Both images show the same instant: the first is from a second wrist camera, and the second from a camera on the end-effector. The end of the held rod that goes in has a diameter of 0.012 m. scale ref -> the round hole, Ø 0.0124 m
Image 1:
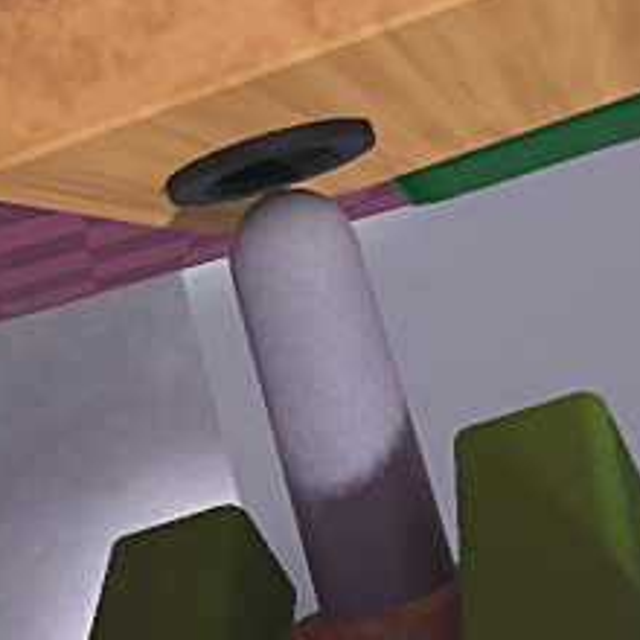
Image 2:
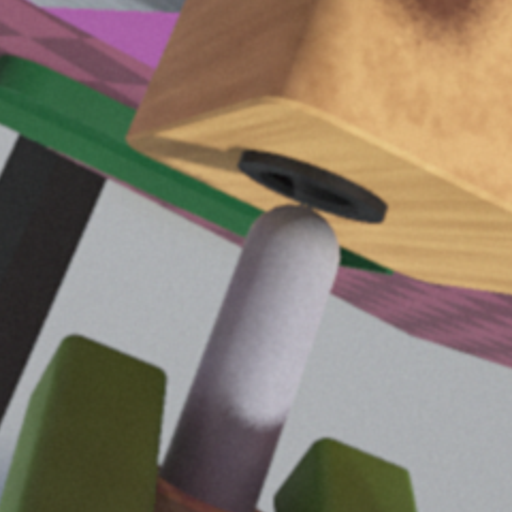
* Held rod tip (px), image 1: (276, 192)
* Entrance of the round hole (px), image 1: (274, 172)
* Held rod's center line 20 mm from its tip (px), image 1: (337, 411)
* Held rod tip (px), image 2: (307, 208)
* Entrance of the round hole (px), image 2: (309, 193)
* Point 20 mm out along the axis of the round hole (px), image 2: (255, 344)
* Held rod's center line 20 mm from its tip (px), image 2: (252, 363)
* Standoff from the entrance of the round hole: 0.0021 m
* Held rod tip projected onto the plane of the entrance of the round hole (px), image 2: (312, 193)
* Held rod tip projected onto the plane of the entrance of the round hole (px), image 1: (270, 171)
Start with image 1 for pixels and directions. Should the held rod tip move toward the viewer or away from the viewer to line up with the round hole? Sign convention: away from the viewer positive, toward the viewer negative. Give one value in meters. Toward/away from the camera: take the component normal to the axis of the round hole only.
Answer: 0.0012
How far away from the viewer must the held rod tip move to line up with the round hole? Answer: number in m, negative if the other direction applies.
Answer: 0.0012
